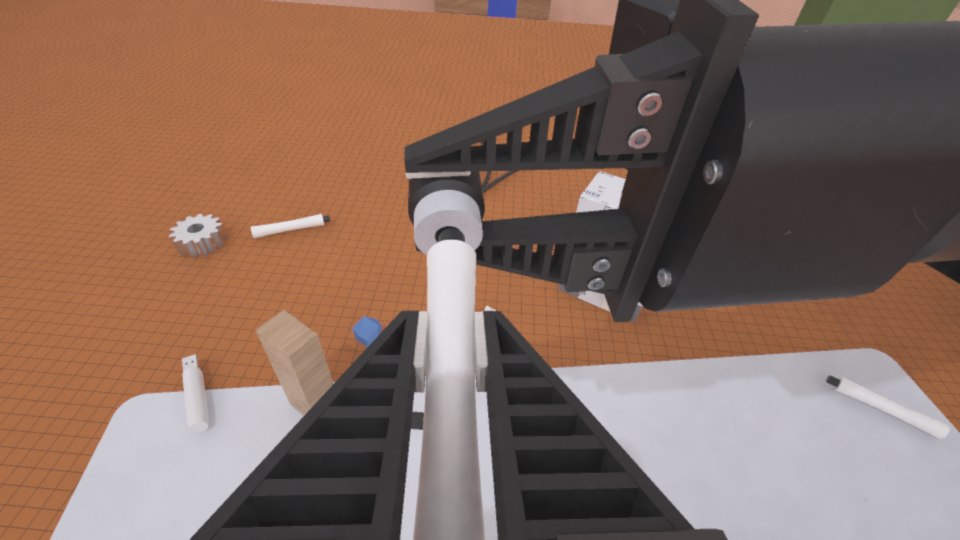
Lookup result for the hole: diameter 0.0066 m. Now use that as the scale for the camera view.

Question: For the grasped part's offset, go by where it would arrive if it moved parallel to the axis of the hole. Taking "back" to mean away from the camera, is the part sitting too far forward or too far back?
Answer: too far forward
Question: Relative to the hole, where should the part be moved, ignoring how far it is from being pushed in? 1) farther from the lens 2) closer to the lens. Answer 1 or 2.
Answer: 1
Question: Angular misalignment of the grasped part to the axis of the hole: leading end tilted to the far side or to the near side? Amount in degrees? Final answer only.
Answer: far side, 0.7°
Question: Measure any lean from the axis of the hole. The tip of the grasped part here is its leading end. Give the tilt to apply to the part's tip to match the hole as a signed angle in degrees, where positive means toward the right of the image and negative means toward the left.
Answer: -3.3°
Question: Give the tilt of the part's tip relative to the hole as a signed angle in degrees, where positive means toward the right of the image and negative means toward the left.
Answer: +3.3°
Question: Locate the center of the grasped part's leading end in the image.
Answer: (451, 237)
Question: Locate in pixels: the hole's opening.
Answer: (448, 236)
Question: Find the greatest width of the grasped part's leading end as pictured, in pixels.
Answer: 26 px
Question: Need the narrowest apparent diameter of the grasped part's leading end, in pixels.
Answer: 19 px
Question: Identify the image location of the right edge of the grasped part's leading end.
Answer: (464, 237)
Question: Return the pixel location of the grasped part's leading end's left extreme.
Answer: (438, 238)
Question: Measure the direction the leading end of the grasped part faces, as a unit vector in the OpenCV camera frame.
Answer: [-0.04, -0.72, 0.69]
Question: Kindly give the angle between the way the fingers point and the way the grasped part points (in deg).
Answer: 17.6°
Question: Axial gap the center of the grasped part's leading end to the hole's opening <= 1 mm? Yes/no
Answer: no
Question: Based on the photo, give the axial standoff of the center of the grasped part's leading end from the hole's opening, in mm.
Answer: 5 mm
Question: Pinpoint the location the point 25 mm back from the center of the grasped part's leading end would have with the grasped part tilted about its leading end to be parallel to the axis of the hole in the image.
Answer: (459, 331)
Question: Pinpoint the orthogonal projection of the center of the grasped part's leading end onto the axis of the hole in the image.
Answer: (449, 252)
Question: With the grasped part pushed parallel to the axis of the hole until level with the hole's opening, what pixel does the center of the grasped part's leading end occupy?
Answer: (450, 221)
